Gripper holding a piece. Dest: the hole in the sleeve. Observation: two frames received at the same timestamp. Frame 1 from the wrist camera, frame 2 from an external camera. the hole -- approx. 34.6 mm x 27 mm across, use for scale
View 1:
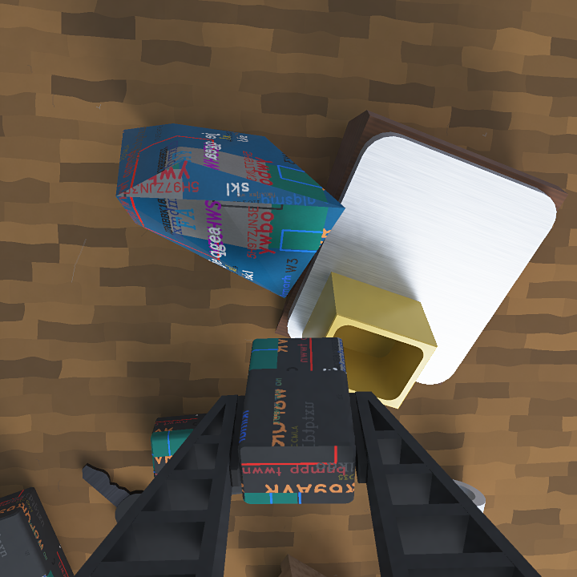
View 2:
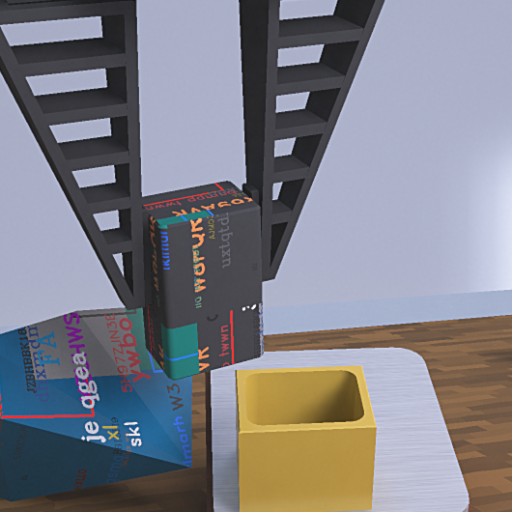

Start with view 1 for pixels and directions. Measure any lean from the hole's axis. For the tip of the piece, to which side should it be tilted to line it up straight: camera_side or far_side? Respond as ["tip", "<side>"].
["tip", "camera_side"]
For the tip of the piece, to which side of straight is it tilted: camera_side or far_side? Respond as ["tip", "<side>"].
["tip", "far_side"]
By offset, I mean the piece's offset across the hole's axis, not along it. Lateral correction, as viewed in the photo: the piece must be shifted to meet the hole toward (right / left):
Right
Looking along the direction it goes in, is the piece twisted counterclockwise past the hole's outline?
Yes.
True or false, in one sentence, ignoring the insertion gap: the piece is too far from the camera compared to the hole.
False, it is not too far from the camera.
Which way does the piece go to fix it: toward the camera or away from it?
Away from the camera, 15.5 mm.
